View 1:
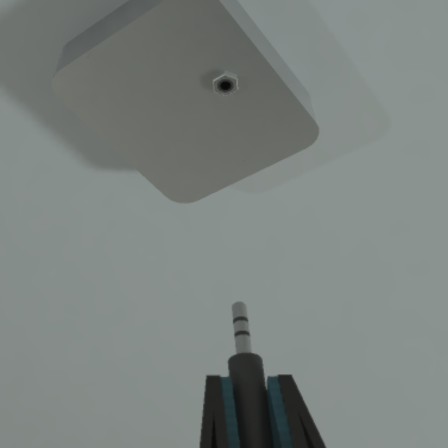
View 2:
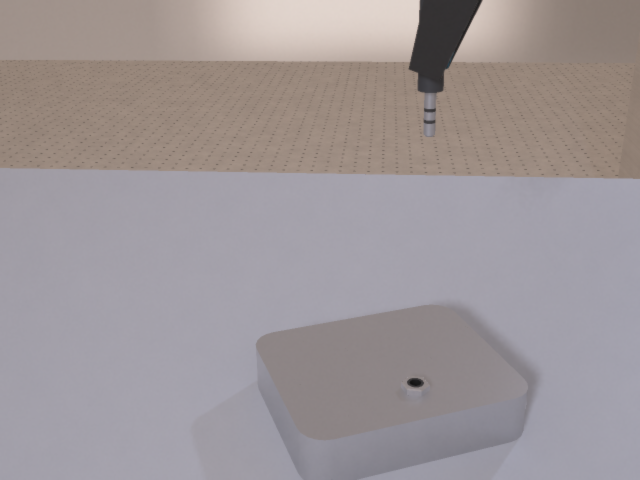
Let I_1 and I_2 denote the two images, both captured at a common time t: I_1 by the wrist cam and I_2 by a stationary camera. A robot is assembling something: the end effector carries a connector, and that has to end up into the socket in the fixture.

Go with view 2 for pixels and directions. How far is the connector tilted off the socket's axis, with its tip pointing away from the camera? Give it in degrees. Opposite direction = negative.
2.0

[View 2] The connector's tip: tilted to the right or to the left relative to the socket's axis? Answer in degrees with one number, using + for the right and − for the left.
1.0
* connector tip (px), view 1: (238, 304)
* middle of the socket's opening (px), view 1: (225, 85)
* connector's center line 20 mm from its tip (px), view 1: (248, 388)
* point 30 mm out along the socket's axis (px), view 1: (229, 143)
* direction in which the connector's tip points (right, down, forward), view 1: [-0.01, -0.63, 0.77]
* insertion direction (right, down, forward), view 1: [0.03, -0.62, 0.78]
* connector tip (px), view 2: (429, 135)
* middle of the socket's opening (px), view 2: (415, 382)
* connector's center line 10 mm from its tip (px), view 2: (430, 103)
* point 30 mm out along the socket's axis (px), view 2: (418, 305)
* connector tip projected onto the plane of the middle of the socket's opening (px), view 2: (417, 381)
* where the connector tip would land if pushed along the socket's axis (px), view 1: (223, 84)
